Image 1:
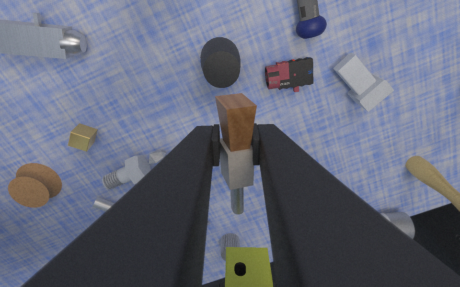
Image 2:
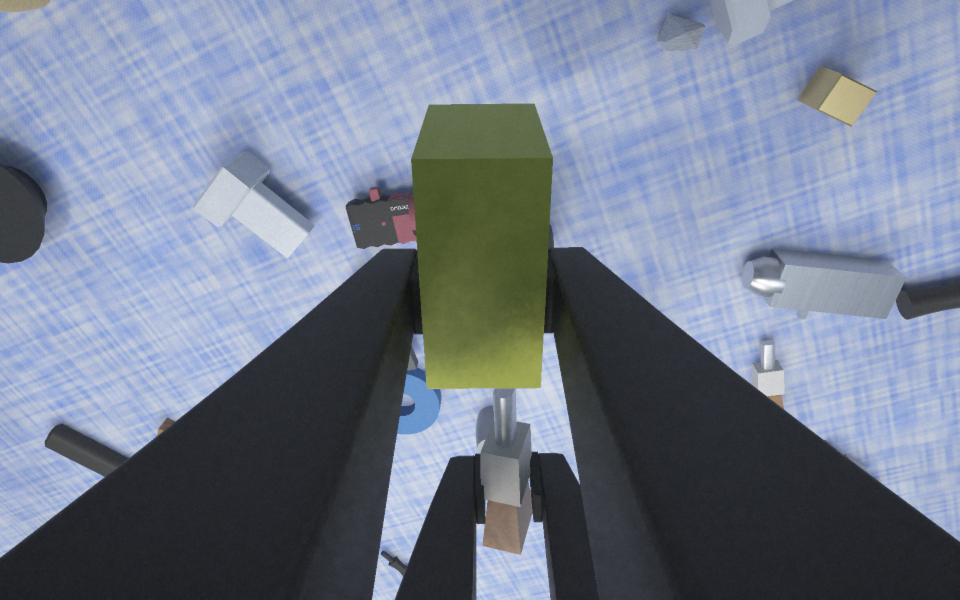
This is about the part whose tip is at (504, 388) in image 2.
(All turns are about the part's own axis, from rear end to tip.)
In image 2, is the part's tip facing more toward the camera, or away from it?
Toward
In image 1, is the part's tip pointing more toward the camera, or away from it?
Away
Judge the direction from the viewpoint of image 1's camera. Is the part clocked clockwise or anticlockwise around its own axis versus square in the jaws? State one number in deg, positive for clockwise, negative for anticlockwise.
-16.9
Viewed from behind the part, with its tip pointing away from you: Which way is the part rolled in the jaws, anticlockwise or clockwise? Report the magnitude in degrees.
Anticlockwise, 16.9°
